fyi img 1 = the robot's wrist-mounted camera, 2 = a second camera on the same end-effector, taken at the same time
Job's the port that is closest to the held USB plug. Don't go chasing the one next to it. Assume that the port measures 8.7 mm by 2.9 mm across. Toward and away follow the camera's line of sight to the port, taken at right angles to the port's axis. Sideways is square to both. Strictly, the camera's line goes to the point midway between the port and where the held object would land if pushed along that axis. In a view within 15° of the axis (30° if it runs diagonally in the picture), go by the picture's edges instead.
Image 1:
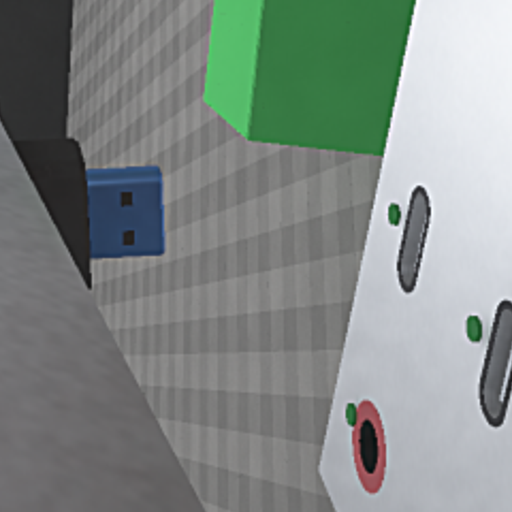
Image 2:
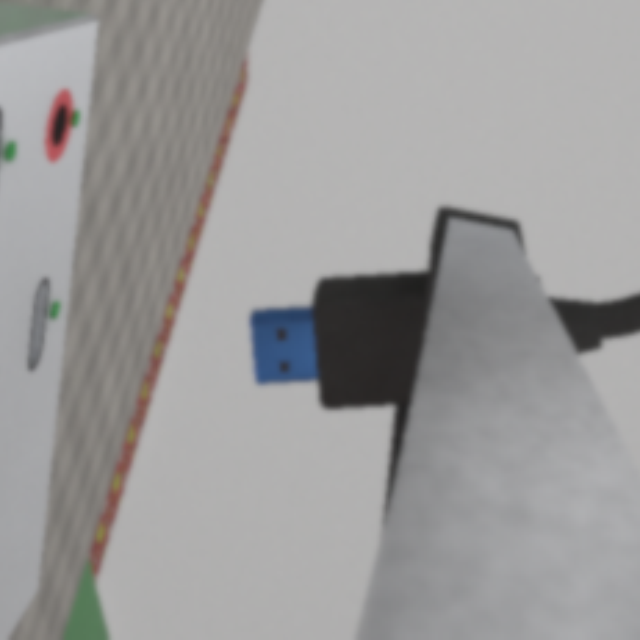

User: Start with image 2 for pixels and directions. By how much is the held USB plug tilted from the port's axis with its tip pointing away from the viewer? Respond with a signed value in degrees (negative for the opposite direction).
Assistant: 4
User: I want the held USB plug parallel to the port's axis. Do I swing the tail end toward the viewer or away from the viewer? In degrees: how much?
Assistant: away, 4 deg
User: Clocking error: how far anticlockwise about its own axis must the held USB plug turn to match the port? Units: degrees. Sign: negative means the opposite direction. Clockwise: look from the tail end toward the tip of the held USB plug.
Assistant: -5
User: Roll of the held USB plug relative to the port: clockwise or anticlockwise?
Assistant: anticlockwise
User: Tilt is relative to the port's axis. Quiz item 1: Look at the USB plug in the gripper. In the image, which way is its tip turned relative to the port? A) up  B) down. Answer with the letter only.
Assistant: B
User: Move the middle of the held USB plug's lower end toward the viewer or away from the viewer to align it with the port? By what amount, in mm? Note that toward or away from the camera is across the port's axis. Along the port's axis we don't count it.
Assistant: toward, 0.1 mm
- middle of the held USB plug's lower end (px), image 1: (162, 210)
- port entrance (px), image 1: (413, 239)
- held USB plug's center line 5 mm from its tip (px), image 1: (106, 213)
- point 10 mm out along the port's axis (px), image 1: (304, 227)
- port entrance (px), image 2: (38, 324)
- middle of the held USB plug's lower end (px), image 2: (253, 347)
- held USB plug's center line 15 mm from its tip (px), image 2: (393, 338)
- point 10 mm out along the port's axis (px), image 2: (132, 334)
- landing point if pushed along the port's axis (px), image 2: (39, 323)
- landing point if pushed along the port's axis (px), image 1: (413, 238)
